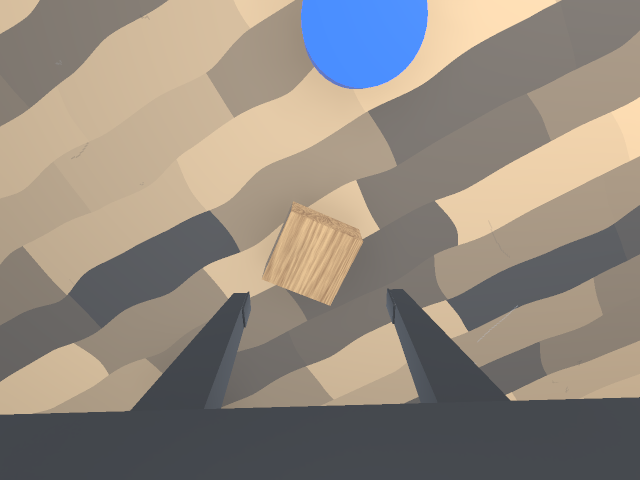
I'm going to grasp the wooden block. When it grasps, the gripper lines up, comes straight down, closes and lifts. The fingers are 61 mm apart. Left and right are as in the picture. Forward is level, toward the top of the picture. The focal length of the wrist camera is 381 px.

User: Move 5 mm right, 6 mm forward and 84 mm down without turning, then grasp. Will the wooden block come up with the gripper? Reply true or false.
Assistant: false
